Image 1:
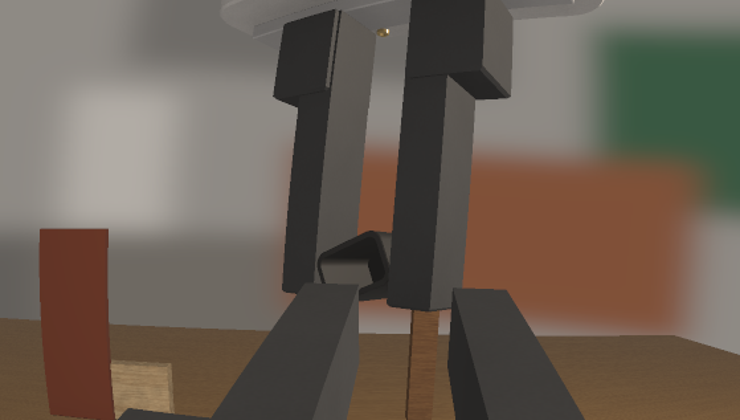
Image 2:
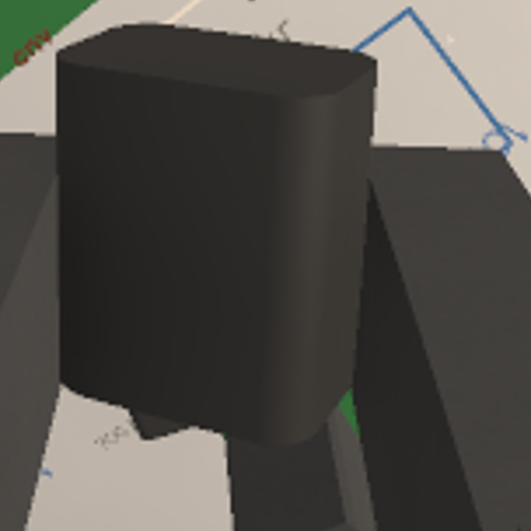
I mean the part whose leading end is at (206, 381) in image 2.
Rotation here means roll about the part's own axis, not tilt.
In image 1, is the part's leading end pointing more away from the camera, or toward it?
toward
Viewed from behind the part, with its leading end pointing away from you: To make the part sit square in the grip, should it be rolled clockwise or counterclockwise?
counterclockwise
